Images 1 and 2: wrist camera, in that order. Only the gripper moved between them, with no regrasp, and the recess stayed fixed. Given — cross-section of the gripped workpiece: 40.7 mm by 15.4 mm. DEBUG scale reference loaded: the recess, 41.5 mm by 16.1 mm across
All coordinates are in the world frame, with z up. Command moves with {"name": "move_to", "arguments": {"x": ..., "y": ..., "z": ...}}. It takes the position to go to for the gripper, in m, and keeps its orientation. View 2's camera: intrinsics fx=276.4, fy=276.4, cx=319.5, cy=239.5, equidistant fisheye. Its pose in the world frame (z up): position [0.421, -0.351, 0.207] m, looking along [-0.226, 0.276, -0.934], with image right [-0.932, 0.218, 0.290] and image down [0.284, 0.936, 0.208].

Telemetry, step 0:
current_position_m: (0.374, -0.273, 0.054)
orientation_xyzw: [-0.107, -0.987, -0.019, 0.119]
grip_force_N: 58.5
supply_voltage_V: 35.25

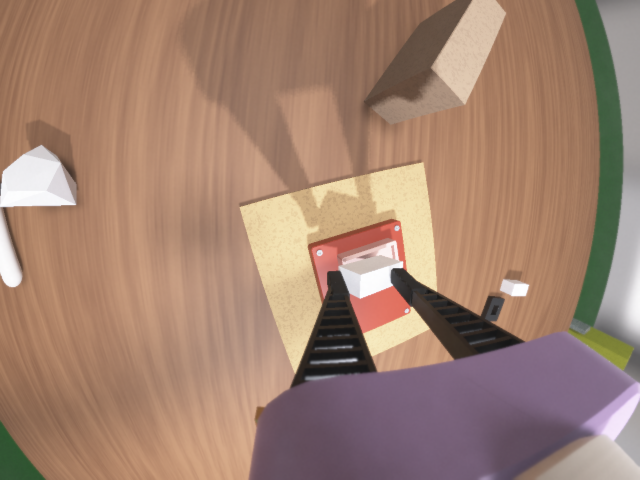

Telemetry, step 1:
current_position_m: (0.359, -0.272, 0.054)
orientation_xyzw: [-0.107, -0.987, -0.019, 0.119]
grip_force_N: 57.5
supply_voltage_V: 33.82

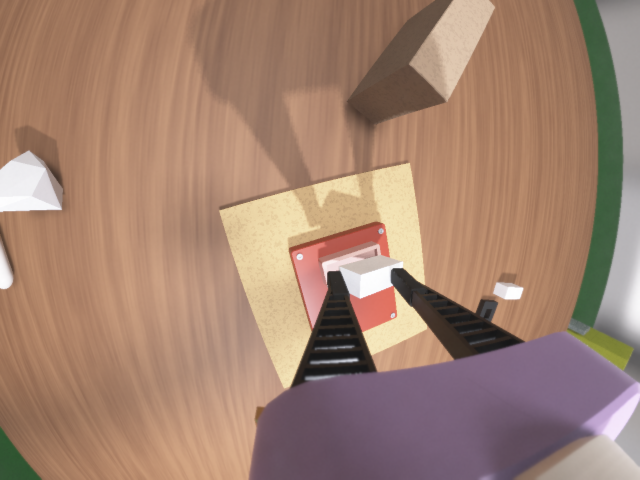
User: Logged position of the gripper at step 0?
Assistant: (0.374, -0.273, 0.054)
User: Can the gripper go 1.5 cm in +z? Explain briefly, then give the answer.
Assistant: Now at (0.359, -0.272, 0.054)
Move by (0.000, 0.000, 0.015)
x: 0.359 + 0.000 = 0.359
y: -0.272 + 0.000 = -0.272
z: 0.054 + 0.015 = 0.069
So: {"name": "move_to", "arguments": {"x": 0.359, "y": -0.272, "z": 0.069}}
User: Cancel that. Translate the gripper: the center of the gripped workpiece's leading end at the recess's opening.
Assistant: {"name": "move_to", "arguments": {"x": 0.358, "y": -0.270, "z": 0.041}}
